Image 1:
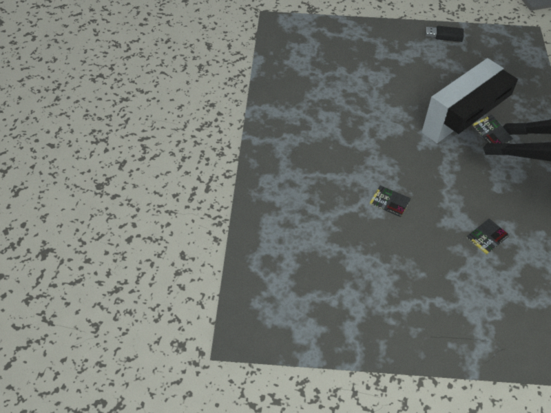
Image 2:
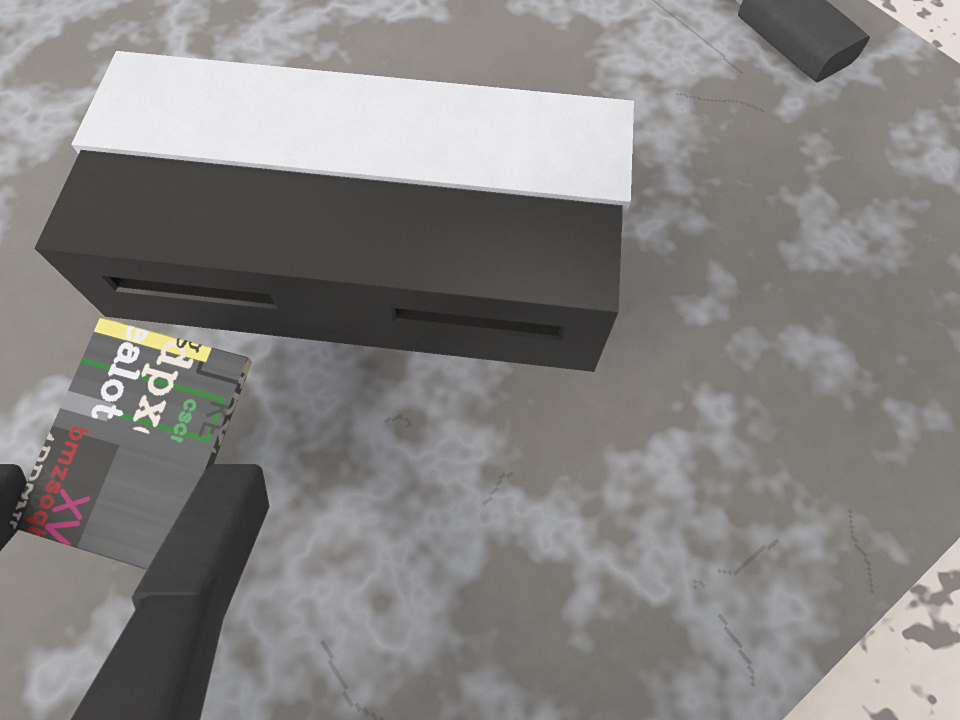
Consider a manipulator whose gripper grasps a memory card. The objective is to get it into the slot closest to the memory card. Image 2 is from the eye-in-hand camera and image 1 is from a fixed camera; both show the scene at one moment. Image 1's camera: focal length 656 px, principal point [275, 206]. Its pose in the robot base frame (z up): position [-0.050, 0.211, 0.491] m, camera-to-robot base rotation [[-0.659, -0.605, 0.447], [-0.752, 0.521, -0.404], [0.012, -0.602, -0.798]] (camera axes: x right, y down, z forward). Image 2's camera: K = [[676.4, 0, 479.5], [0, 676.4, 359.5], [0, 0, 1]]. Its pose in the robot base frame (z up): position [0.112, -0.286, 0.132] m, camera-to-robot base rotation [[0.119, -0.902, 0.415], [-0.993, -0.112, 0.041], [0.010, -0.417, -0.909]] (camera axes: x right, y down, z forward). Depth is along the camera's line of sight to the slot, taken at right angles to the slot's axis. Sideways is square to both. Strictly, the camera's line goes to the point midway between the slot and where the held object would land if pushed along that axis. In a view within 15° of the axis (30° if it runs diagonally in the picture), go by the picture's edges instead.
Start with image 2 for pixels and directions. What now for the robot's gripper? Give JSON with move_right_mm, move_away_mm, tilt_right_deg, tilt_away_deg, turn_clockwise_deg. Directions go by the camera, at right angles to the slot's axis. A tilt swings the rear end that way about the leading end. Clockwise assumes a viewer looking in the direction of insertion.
{"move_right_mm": -0.2, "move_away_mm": 0.4, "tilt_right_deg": 3, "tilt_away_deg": -13, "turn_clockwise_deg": 1}
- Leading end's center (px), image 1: [482, 119]
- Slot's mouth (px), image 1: [474, 115]
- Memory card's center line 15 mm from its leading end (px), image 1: [492, 131]
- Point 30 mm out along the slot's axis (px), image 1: [500, 132]
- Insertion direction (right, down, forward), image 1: [-0.66, -0.61, 0.45]
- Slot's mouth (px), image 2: [190, 292]
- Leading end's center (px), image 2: [176, 338]
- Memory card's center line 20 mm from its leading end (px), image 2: [123, 467]
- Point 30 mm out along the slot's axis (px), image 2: [126, 480]
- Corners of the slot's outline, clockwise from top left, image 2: [105, 277], [267, 295], [274, 307], [117, 289]
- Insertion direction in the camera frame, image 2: [0.12, -0.90, 0.41]
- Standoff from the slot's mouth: 8.2 mm
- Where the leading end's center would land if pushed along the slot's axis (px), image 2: [192, 292]
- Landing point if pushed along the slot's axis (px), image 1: [475, 115]
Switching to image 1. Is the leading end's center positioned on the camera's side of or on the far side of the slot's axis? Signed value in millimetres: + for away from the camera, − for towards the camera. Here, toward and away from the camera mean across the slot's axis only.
0.0
